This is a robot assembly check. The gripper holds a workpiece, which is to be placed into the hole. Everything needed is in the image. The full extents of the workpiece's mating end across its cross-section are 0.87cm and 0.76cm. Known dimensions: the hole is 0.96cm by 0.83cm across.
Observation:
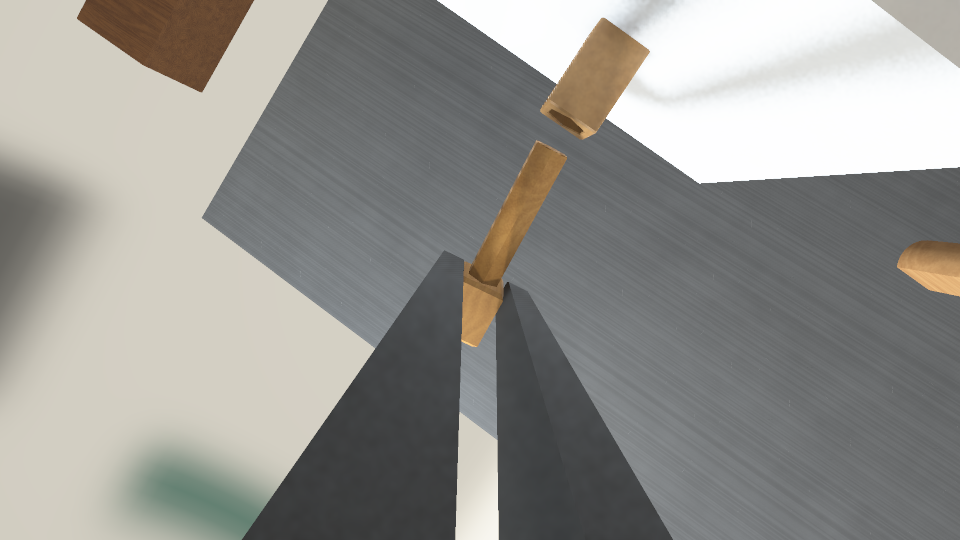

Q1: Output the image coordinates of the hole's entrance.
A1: x=565, y=122
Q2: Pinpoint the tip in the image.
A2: x=551, y=148
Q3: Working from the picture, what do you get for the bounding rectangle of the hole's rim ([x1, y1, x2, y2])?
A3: [548, 109, 583, 134]
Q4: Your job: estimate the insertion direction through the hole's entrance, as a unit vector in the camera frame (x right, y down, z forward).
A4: [0.55, -0.83, -0.11]
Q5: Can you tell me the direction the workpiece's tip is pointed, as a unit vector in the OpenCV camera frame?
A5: [0.44, -0.84, -0.33]
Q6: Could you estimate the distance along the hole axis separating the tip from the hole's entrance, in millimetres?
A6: 5.5 mm
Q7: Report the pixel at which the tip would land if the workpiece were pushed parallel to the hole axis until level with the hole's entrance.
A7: x=565, y=127
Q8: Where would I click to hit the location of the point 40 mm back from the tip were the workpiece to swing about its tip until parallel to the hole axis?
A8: x=454, y=295
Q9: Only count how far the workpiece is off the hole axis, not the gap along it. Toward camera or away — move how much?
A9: 4.2 mm toward the camera.
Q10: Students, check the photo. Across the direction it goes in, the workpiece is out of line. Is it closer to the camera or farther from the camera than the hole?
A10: Farther
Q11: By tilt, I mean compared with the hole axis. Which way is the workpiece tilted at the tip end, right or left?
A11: Left
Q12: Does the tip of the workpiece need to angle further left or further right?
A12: Further right
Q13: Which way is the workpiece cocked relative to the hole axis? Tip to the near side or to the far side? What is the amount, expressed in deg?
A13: near side, 13°
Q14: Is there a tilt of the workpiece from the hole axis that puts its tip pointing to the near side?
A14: yes
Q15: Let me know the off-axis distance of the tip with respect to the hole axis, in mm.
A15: 4.3 mm
